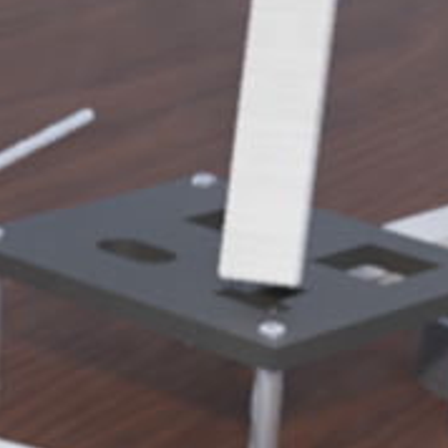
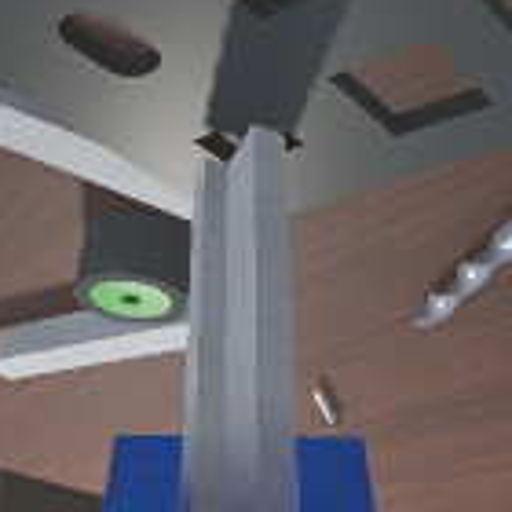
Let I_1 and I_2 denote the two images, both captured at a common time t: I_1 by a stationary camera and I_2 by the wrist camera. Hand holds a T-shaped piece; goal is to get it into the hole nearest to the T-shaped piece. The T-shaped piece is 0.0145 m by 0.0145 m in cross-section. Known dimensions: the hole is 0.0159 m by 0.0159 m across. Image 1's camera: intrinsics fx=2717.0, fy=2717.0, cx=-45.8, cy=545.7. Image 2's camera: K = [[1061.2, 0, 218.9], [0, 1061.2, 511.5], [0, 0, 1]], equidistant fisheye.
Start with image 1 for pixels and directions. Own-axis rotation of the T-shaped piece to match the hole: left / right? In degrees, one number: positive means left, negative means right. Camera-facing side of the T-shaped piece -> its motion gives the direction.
25
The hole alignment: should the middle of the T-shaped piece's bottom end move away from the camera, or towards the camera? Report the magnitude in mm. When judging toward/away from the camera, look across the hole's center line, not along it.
0 mm
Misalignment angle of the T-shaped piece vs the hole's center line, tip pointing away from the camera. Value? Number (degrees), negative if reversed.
-18
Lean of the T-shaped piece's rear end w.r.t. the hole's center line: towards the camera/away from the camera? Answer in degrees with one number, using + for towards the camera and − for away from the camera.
-18
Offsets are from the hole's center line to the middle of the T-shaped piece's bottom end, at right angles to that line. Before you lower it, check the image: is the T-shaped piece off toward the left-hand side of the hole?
Yes
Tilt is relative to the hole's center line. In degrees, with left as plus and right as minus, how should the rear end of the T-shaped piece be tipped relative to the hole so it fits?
+3°
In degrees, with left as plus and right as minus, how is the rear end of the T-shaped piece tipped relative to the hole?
-3°
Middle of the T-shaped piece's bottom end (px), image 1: (266, 282)
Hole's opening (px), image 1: (269, 295)
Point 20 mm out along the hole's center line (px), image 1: (277, 193)
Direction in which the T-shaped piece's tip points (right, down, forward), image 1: [-0.11, 0.99, 0.11]
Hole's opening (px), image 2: (256, 148)
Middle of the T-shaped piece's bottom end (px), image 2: (250, 157)
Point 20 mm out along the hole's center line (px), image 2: (245, 247)
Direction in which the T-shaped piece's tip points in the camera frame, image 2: [0.01, -0.85, 0.53]
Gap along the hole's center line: 2 mm
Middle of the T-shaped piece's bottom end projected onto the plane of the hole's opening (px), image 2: (251, 146)
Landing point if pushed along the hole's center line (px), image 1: (265, 294)
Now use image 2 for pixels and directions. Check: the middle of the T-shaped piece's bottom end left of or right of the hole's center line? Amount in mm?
1 mm left
